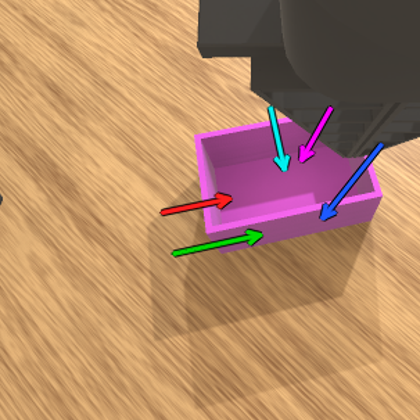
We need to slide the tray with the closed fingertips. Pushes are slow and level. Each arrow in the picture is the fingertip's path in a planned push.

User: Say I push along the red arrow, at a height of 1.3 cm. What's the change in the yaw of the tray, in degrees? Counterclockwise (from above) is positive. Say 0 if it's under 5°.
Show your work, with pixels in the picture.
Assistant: The push goes from (162, 212) to (229, 198).
In the picture, it goes mostly right.
The center of mass is at (287, 182).
The push's line passes through the center of mass.
Pushing right, through the center of mass, slides it with almost no turn.
Answer: 0
